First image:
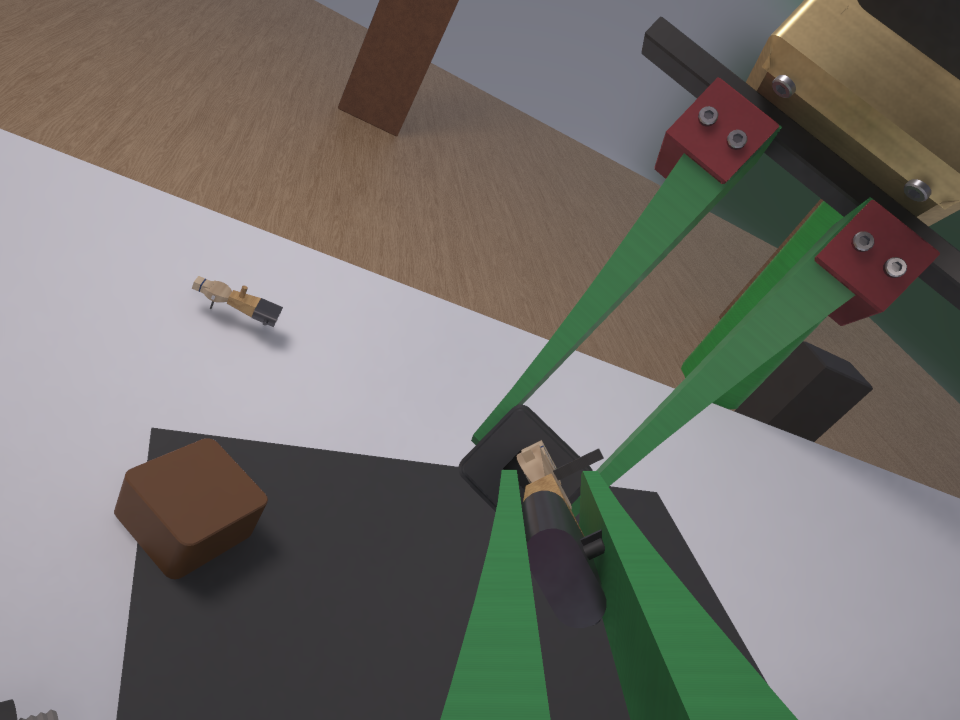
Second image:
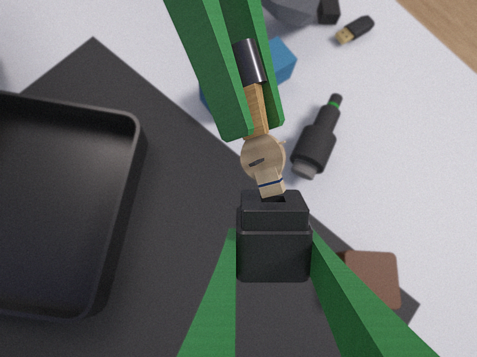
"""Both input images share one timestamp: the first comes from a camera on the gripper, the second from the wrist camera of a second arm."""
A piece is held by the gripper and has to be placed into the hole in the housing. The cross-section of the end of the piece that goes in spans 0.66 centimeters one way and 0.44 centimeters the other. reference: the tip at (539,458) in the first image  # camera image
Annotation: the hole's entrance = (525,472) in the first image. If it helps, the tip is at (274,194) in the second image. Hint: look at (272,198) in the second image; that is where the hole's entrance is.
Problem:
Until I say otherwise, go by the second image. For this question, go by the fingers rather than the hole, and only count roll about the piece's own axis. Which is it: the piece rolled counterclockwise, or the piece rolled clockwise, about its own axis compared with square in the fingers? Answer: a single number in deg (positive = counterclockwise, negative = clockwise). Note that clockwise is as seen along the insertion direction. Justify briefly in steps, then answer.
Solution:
Across its tip, its midline runs from (263,196) to (284,191)
Square in the fingers, that would run from (266,195) to (282,193)
So it's rolled about 28° counterclockwise
Answer: 28
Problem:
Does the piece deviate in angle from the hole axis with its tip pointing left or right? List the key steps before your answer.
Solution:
Tip at (274,194)
20 mm back along its center line: (254,130)
If it were straight, that would be at (276,127)
The difference has a component of 22.4 px left
At about 3.48 px/mm, that's 22.4 / 3.48 = 6.4 mm
Its rear end leans asin(6.4 / 20) = 19° that way, so its tip points right
Answer: Right
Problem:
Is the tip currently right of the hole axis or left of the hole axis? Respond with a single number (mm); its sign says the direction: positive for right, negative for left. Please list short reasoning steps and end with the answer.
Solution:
Tip at (274,194), hole at (272,198)
Gap along the axis ≈ 3.0 mm
Pushed straight in, it lands at (273,203)
Its miss has a component of 1.3 px right
Scale that way ≈ 3.25 px/mm
Offset = 1.3 / 3.25 = 0.4 mm
Answer: 0.4
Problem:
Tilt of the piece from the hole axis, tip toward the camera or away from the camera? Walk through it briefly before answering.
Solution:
If it were straight, the piece would be seen about 69° from end-on
It's seen about 80° from end-on
Its rear end leans 80 - 69 = 11° away from the camera, so its tip points toward the camera
Answer: Toward
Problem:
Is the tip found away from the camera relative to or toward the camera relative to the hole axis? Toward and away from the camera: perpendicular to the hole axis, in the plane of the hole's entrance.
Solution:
Toward
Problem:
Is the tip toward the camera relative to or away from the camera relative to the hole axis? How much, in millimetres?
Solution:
Toward, 3.9 mm
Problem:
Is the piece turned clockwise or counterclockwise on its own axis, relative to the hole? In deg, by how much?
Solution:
Clockwise, 18°
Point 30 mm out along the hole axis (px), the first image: (524,474)
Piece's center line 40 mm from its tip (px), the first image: (562,563)
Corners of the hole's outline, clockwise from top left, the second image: (260,195), (283,195), (285,202), (261,202)
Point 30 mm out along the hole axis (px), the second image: (276,101)
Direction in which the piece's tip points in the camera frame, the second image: [0.30, 0.95, 0.09]
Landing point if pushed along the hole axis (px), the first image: (538,458)
